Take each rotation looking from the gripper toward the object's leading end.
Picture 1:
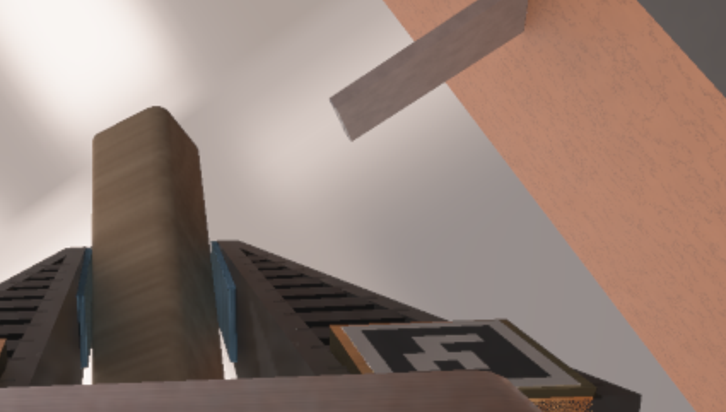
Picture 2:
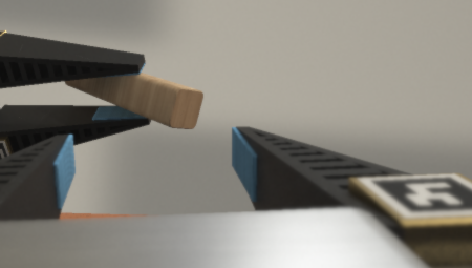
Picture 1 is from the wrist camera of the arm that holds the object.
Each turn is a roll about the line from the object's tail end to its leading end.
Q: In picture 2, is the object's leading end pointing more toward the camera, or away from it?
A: Toward
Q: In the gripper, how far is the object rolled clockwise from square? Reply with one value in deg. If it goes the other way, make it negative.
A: -30
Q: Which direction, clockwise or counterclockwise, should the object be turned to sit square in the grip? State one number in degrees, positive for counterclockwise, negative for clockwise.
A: -30
